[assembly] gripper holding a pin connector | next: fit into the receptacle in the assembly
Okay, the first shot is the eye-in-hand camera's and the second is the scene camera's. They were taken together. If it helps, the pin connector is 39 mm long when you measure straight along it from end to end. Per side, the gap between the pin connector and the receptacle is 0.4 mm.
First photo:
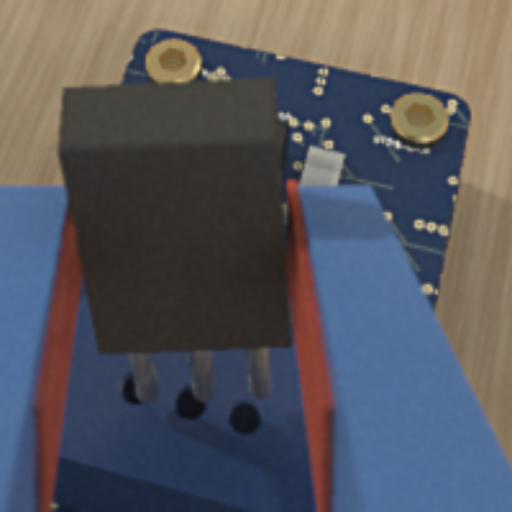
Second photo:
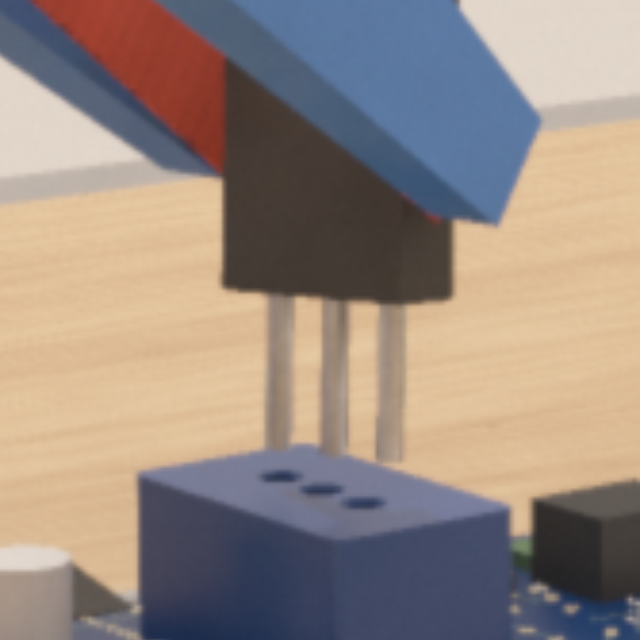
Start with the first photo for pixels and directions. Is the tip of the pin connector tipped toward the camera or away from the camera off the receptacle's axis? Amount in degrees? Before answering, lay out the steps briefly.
Tip at [204, 391]
30 mm back along its center line: [177, 186]
If it were straight, that would be at [196, 222]
The difference has a component of 39.1 px away from the camera
At about 11.59 px/mm, that's 39.1 / 11.59 = 3.4 mm
Its upper end leans asin(3.4 / 30) = 7° that way, so its tip points toward the camera
Final answer: toward, 7°
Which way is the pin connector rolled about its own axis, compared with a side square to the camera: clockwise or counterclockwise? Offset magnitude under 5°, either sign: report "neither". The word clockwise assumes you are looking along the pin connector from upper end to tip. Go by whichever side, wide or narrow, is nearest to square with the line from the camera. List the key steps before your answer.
Across its tip, its midline runs from [138, 393] to [271, 388]
Square to the camera, that would run from [138, 401] to [270, 381]
So it's rolled about 7° clockwise
Final answer: clockwise
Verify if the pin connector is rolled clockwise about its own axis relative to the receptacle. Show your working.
Across its tip, its midline runs from [138, 393] to [271, 388]
Matched to the receptacle, that would run from [141, 376] to [269, 406]
So it's rolled about 16° counterclockwise
Final answer: no
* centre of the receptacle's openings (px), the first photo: [191, 402]
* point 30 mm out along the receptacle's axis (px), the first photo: [180, 238]
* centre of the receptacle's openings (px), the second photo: [321, 489]
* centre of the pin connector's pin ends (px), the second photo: [333, 454]
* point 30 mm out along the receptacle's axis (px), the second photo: [316, 72]
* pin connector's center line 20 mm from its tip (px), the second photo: [338, 172]
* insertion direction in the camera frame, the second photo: [0.01, 0.99, 0.17]
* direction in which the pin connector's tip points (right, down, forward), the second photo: [-0.02, 1.00, 0.05]
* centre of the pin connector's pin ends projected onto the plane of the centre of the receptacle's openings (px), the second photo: [333, 492]
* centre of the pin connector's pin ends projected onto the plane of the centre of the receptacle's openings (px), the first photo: [205, 404]
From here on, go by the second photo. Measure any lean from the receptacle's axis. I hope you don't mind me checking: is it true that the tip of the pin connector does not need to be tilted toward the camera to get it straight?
Yes
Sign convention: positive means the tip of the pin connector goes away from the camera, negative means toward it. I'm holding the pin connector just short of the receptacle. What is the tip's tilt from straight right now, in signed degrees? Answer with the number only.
-7
